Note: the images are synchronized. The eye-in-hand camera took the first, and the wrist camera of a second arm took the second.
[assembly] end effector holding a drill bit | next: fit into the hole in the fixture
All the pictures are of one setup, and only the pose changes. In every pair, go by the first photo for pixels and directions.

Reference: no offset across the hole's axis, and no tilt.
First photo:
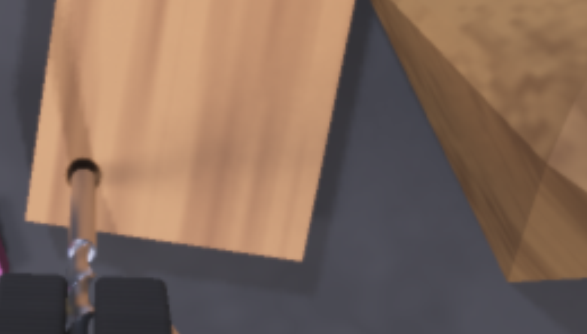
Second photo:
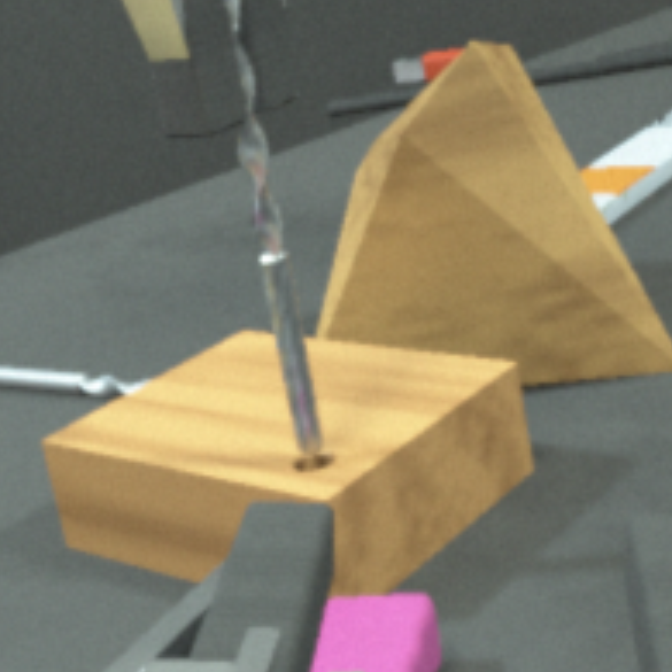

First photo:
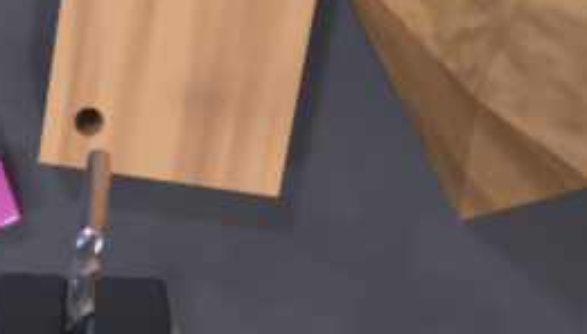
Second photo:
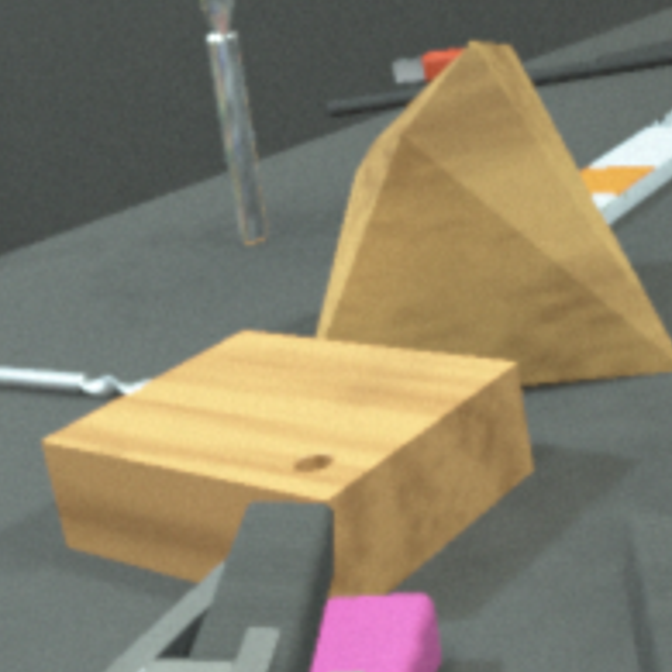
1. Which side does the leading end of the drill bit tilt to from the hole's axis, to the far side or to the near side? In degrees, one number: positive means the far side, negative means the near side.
-5

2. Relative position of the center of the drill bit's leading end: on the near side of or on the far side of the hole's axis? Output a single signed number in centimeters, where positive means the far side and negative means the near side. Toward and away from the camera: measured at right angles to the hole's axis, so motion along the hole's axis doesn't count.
-0.36

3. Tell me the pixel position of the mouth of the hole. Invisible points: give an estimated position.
(89, 122)

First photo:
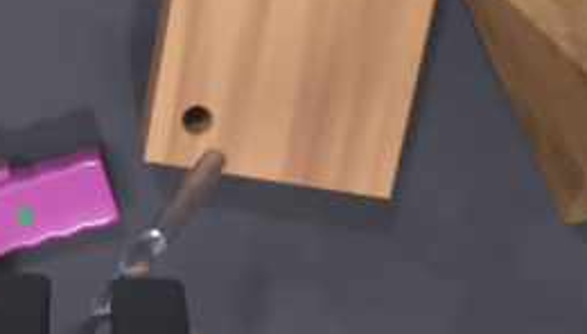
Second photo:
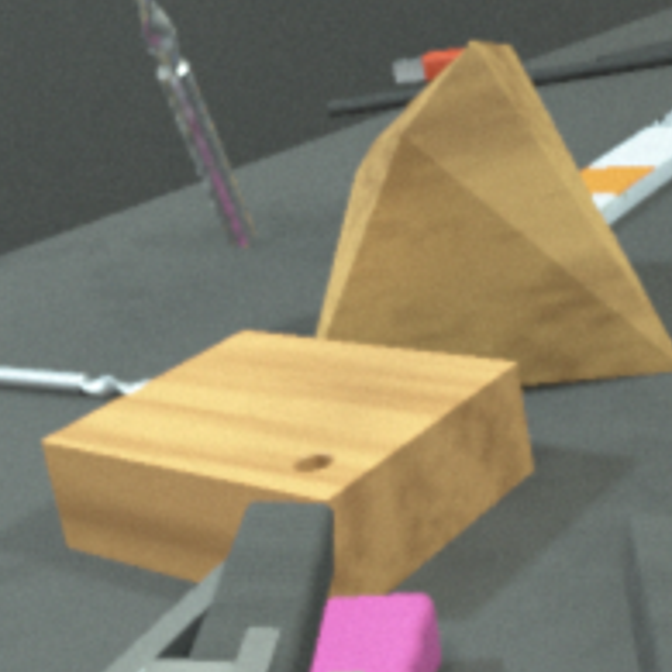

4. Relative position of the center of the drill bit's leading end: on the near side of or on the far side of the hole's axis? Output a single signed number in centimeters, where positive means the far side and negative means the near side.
-0.39

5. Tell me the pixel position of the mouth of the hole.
(197, 120)

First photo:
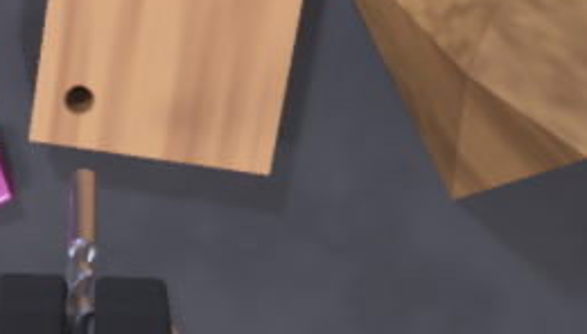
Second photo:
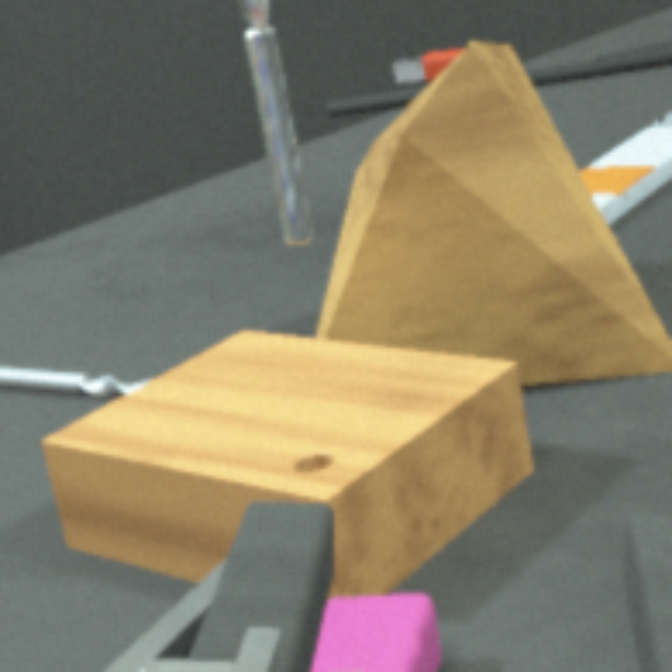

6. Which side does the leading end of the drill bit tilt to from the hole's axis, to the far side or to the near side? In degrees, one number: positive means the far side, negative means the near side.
0

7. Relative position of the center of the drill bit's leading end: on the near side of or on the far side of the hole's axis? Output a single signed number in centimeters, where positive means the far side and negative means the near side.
0.36

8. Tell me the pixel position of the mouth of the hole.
(79, 100)

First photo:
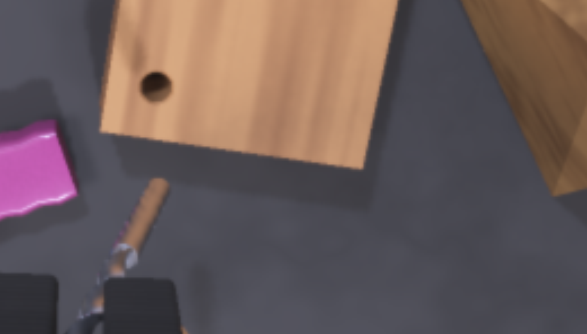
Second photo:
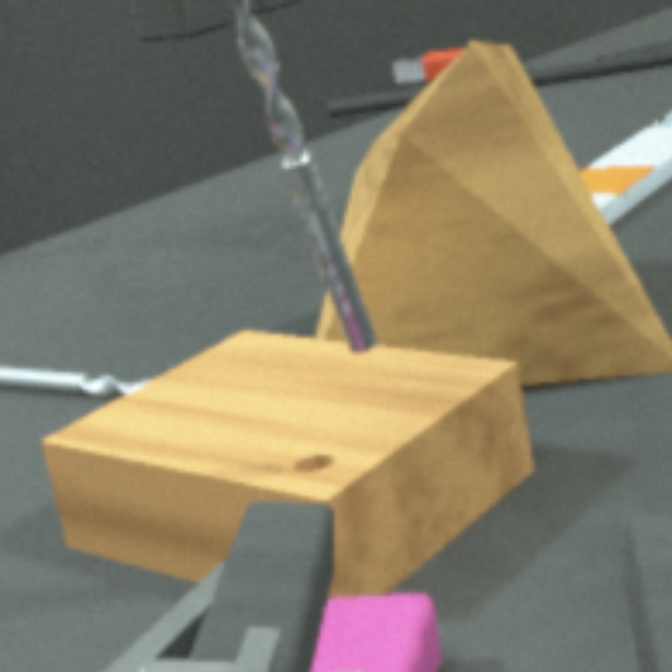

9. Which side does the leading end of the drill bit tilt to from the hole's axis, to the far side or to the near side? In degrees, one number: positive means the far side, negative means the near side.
4

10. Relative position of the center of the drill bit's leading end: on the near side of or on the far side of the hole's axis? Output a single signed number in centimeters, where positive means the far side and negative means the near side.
1.08

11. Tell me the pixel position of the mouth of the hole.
(156, 87)

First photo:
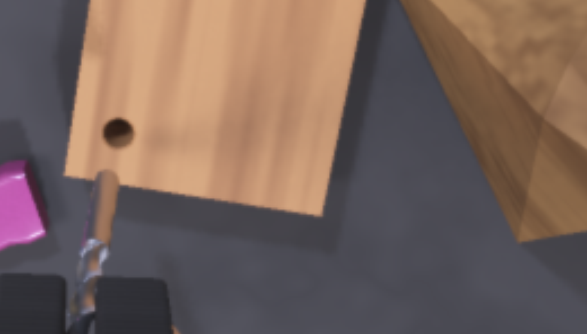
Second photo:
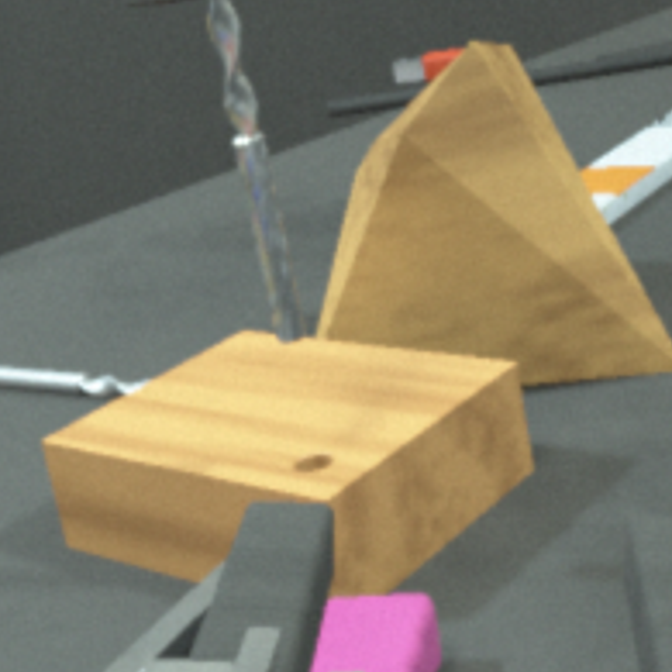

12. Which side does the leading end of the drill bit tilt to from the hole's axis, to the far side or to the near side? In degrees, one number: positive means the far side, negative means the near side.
0

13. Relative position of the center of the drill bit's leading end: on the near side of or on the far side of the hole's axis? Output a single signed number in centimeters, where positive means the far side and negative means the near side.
0.16

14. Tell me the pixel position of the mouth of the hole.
(118, 133)
